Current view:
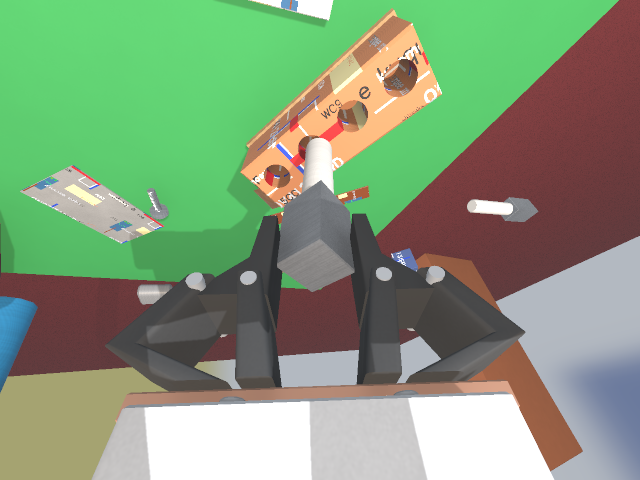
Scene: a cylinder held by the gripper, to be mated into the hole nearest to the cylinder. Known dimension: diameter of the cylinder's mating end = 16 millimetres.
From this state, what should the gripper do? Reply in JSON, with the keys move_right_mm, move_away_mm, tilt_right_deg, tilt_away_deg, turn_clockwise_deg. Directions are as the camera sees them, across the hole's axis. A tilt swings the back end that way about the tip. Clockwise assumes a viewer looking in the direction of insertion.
{"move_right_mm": -4.4, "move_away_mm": 0.5, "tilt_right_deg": 2, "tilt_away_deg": 0, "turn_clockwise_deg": 0}
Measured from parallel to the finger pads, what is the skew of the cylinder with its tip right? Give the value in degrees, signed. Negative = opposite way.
2
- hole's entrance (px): (312, 149)
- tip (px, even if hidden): (319, 149)
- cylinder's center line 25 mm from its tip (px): (318, 169)
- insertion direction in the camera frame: [-0.03, -0.70, 0.72]
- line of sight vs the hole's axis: 25 degrees
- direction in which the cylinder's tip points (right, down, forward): [0.01, -0.70, 0.72]
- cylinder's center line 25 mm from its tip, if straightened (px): (320, 169)
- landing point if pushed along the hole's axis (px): (318, 147)
